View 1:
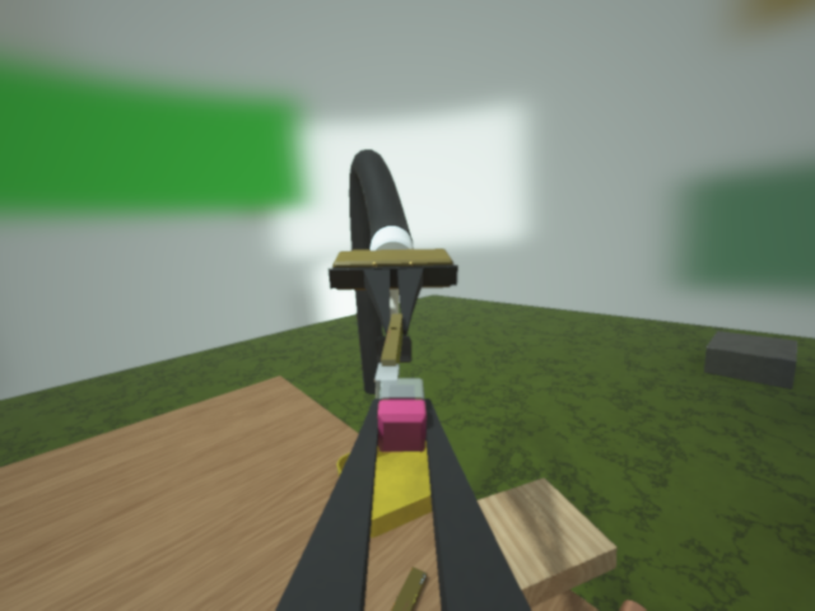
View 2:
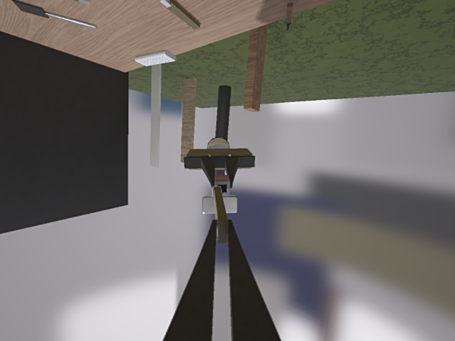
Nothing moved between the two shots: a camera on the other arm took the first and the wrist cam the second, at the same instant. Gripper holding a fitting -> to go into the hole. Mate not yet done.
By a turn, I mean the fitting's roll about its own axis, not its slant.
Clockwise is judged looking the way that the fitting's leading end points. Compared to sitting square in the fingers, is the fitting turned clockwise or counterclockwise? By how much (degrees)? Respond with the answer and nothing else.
0°
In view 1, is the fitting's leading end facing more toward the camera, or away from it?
toward
